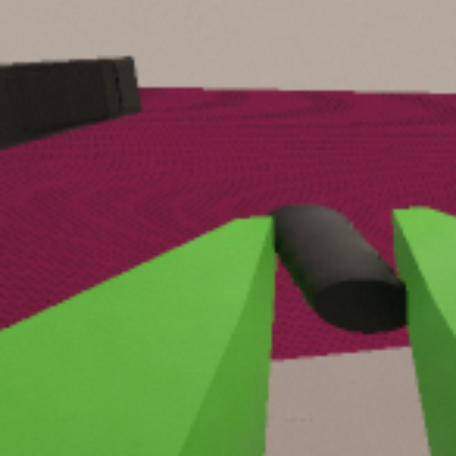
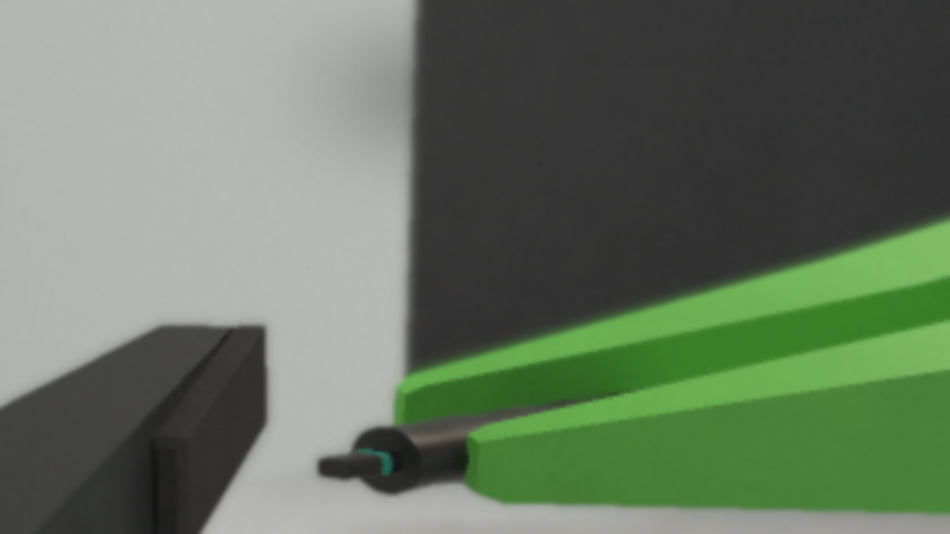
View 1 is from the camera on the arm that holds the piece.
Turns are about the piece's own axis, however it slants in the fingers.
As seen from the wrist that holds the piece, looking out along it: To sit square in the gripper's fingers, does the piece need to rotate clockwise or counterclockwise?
Counterclockwise
